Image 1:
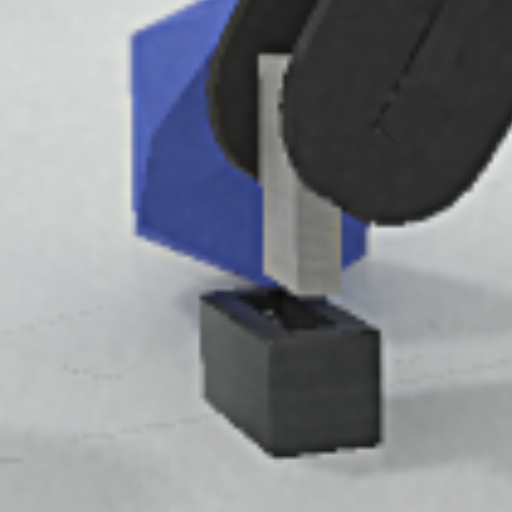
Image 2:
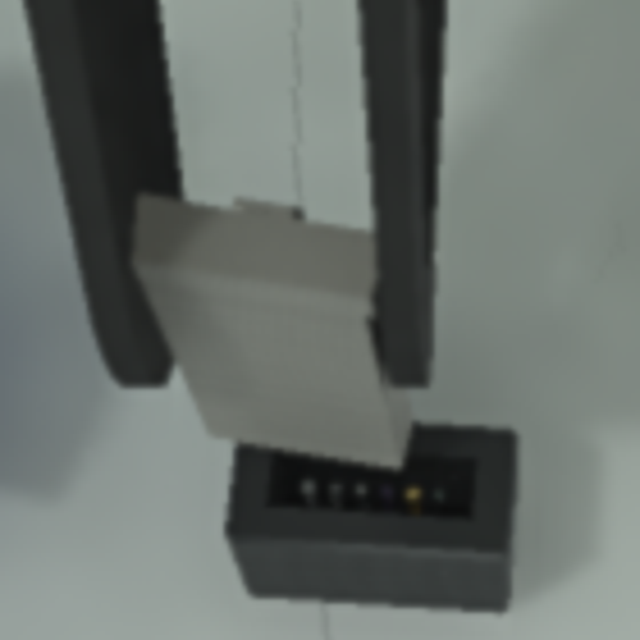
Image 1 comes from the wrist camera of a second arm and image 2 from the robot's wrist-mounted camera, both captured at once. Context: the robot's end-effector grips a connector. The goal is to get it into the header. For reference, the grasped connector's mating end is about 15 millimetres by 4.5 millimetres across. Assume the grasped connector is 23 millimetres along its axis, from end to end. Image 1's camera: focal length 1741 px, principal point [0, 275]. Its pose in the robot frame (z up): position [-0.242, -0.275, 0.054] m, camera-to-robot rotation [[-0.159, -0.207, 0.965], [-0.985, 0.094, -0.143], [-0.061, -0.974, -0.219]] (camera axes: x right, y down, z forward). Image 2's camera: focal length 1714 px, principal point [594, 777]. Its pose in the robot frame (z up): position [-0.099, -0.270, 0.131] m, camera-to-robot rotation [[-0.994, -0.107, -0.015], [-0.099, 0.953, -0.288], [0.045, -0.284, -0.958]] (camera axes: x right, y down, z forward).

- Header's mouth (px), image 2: [372, 482]
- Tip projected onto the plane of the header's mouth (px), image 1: [301, 295]
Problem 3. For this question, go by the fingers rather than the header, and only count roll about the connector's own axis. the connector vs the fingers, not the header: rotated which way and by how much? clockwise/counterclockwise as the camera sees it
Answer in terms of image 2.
clockwise, 12°
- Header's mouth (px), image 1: [285, 310]
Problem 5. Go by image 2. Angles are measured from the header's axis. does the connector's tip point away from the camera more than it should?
no
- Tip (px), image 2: [312, 428]
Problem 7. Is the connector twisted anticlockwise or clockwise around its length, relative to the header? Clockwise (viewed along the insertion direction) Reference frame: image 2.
Clockwise
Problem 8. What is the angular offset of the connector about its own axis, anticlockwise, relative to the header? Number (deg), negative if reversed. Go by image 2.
-8
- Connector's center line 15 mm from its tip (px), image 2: [276, 316]
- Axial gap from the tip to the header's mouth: 1.1 mm
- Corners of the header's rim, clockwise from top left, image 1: [233, 295], [281, 290], [341, 325], [289, 331]
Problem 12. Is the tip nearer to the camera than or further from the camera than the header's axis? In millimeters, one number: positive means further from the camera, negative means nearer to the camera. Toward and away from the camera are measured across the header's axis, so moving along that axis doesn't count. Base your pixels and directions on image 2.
4.8
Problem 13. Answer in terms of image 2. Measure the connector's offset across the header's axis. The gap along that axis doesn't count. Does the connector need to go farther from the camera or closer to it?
Closer to the camera, by 4.8 mm.
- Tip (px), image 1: [301, 284]
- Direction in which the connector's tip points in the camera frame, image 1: [0.04, 0.99, 0.16]
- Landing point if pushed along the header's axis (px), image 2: [313, 435]
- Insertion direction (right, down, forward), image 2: [-0.04, 0.28, 0.96]
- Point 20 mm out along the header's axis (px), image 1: [280, 106]
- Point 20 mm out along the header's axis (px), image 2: [348, 344]
